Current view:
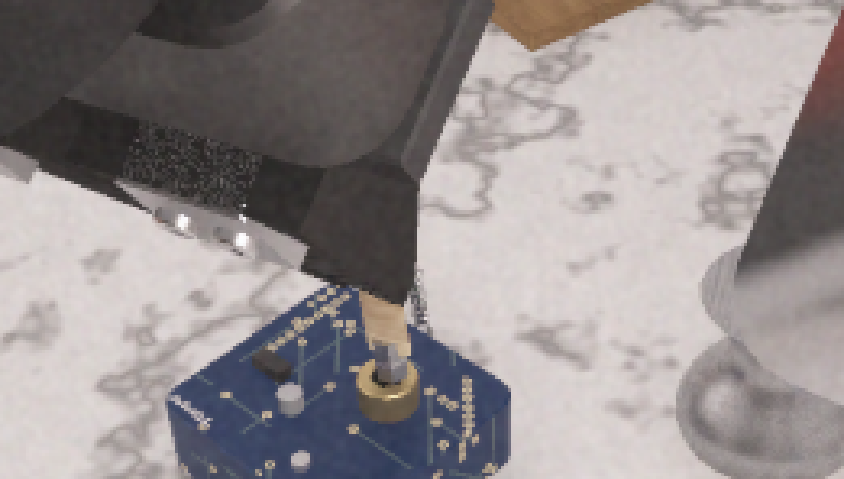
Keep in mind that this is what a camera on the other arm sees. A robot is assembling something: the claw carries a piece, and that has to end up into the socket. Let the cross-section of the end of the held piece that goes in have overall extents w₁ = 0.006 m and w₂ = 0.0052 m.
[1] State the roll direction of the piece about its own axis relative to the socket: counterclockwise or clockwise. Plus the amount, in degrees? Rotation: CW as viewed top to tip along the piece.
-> Can't tell exactly from this view: probably between 3° clockwise and 29° counterclockwise. A closer look or another angle would help.
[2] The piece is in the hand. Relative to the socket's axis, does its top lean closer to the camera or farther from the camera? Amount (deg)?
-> Farther, 5°
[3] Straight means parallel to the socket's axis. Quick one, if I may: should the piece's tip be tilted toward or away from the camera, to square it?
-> Away
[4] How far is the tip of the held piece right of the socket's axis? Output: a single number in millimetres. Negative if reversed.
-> 1.2
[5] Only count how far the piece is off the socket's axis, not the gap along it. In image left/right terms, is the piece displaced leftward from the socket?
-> No
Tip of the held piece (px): (393, 373)
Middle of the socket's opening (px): (387, 375)
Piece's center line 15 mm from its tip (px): (381, 303)
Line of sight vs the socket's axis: 47°
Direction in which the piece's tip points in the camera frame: [0.19, 0.72, 0.67]
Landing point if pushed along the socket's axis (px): (394, 381)
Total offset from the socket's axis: 2.0 mm
